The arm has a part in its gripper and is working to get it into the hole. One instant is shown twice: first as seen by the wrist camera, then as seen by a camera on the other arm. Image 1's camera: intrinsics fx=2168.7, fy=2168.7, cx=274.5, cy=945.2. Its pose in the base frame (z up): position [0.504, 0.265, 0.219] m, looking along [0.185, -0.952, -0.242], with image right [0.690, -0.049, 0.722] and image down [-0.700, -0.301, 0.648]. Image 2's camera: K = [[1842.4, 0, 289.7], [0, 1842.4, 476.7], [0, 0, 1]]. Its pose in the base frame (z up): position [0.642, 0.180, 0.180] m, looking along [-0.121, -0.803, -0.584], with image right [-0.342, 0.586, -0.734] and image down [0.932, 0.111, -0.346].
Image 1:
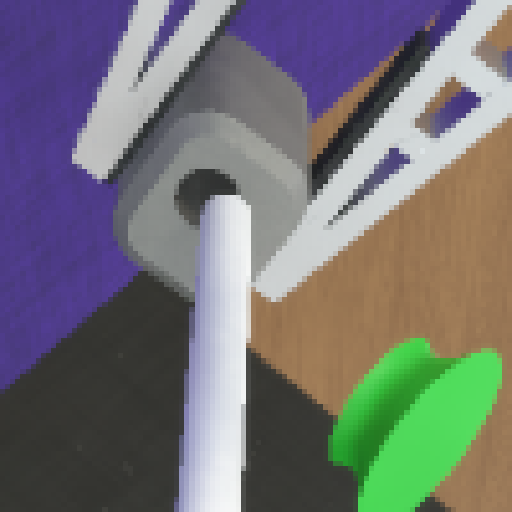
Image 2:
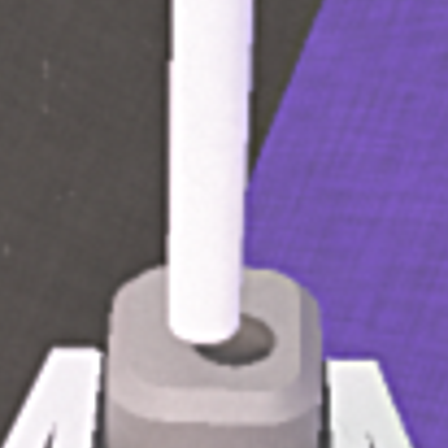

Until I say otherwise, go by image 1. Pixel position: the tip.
(226, 218)

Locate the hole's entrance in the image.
(207, 199)

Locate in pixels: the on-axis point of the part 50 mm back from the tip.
(213, 423)

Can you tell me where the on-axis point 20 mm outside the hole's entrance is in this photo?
(201, 272)

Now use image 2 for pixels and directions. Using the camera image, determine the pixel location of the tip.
(204, 320)

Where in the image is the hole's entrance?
(233, 339)

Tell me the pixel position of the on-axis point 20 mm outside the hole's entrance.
(241, 154)

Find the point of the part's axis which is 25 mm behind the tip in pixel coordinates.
(211, 79)

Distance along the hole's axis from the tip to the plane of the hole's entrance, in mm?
2 mm

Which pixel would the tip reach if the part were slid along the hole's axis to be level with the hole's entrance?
(203, 340)

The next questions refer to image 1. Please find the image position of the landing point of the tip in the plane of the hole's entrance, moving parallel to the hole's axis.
(226, 210)

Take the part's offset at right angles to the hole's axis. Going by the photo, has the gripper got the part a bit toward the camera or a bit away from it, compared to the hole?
A bit away from the camera, 1 mm.

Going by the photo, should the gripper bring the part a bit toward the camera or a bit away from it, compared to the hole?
A bit toward the camera, 1 mm.

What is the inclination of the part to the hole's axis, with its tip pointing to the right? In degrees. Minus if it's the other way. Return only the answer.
0.0

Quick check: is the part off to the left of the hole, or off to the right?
It's off to the right.

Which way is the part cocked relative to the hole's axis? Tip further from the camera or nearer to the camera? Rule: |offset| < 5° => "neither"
neither

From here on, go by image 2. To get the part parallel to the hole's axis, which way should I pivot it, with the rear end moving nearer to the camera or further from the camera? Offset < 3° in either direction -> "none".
none
